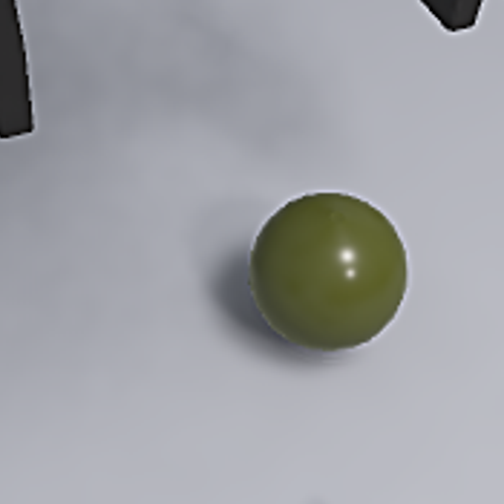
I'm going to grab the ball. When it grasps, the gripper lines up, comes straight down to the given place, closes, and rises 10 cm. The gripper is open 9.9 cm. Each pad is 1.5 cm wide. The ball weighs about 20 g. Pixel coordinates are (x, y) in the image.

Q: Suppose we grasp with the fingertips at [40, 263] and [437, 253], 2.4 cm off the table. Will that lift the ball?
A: Yes.
